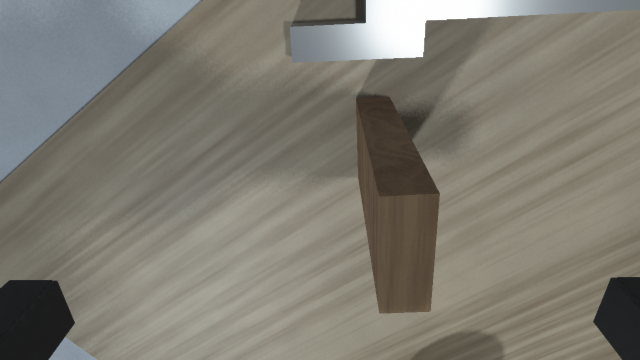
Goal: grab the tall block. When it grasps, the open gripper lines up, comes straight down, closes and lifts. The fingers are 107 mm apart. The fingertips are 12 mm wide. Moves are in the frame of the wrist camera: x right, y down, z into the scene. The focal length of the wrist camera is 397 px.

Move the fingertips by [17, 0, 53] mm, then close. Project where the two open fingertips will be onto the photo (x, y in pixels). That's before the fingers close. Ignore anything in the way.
[217, 253] and [539, 251]

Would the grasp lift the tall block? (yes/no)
no

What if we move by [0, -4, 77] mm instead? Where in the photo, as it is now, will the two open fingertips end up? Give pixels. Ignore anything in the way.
[190, 232] and [461, 230]

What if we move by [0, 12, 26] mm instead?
[129, 316] and [533, 314]
